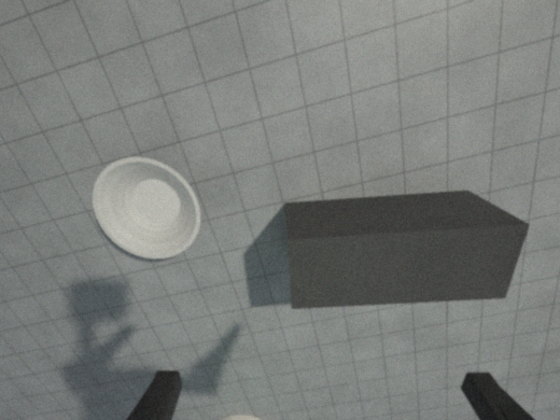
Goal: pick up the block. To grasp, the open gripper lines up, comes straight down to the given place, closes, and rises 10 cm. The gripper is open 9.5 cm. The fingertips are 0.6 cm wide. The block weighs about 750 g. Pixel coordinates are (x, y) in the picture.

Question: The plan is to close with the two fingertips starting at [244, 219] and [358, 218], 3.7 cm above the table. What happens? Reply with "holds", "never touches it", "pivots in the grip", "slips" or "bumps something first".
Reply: bumps something first
